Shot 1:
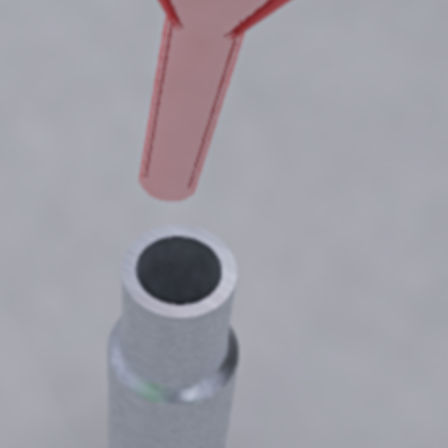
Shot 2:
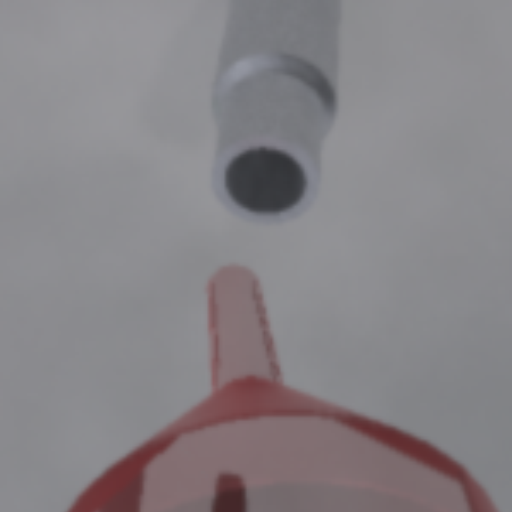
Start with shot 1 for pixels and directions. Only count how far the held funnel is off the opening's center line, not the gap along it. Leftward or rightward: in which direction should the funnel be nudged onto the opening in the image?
Rightward
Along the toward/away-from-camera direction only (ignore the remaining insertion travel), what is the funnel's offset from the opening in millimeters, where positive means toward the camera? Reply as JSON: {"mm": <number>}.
{"mm": 3}
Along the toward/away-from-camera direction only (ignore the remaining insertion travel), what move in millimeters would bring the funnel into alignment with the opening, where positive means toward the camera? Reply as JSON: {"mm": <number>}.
{"mm": -3}
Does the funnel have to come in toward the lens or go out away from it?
out
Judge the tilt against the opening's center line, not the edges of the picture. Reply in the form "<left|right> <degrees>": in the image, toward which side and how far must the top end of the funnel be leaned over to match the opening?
left 8
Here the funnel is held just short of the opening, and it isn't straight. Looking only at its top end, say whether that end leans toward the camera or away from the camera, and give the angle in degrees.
Away from the camera, 8°
